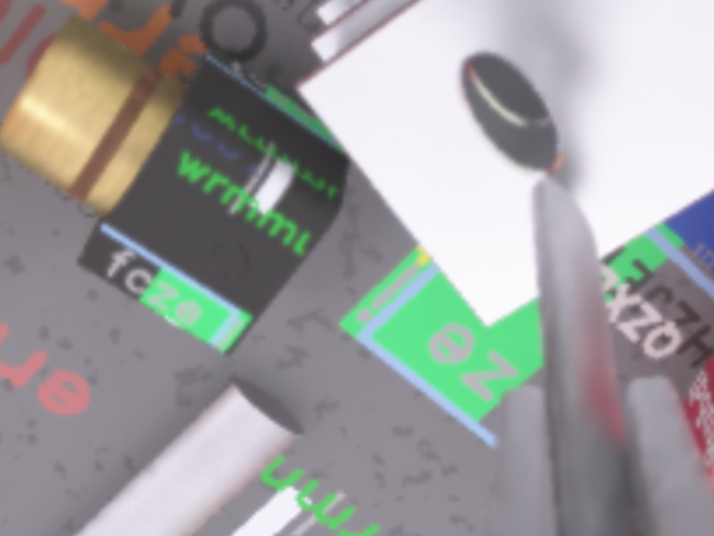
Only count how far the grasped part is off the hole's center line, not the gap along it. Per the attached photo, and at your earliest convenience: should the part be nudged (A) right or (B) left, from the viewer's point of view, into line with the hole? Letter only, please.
B
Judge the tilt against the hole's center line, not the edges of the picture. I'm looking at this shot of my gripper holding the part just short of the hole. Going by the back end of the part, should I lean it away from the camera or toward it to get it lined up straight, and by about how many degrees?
Toward the camera, 7°
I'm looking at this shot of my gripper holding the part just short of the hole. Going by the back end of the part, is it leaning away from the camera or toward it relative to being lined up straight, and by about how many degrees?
Away from the camera, 7°
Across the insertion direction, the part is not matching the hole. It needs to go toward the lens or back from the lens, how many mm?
Toward the lens, 9.9 mm.
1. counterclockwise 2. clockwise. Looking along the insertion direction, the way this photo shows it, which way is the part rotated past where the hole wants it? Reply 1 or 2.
2
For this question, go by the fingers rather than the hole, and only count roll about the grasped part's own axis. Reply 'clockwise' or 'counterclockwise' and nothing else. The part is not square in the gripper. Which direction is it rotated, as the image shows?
counterclockwise
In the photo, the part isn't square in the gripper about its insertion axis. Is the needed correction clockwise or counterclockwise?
Clockwise
